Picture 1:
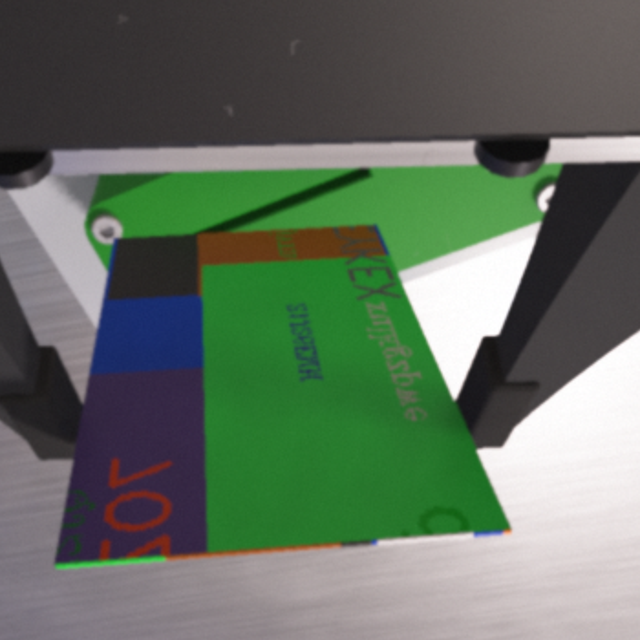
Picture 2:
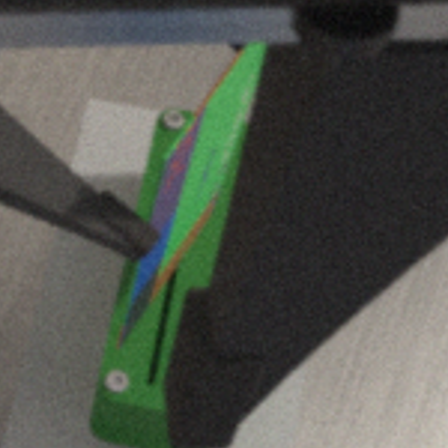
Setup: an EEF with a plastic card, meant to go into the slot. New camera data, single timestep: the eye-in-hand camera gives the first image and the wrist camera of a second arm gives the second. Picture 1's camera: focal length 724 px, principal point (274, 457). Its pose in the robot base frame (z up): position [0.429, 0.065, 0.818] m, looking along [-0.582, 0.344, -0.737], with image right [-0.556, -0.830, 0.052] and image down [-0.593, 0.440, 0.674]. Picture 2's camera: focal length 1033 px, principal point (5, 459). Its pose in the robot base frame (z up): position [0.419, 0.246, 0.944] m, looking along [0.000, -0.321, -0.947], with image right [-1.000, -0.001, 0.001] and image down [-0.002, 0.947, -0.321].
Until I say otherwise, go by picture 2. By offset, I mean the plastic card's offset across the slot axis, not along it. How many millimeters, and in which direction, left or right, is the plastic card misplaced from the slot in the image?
2.4 mm, left
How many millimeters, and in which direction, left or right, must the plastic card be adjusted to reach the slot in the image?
2.4 mm, right
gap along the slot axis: 12.4 mm
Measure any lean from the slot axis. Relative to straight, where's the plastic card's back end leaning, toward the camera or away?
It's leaning away from the camera.
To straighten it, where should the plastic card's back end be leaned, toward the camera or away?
It should be leaned toward the camera.
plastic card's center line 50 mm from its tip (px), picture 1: (264, 373)
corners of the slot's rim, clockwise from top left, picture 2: (179, 223), (186, 224), (153, 384), (146, 382)
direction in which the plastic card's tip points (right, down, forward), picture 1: [-0.08, -0.66, 0.74]
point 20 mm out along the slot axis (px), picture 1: (251, 260)
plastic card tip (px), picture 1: (246, 232)
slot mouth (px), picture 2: (166, 301)
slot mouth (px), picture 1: (248, 217)
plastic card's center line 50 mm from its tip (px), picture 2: (196, 174)
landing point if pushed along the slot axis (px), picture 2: (159, 299)
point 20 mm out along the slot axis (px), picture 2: (177, 268)
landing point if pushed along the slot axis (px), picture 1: (245, 207)
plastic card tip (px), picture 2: (165, 279)
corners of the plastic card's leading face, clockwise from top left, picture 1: (120, 237), (369, 224), (369, 228), (121, 241)
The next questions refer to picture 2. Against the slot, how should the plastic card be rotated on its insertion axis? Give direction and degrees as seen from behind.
Anticlockwise 20°
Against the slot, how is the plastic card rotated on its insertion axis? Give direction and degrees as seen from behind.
Clockwise 20°
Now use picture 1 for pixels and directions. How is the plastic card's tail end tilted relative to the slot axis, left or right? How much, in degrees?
right, 2°
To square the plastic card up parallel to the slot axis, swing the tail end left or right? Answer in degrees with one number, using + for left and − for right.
2
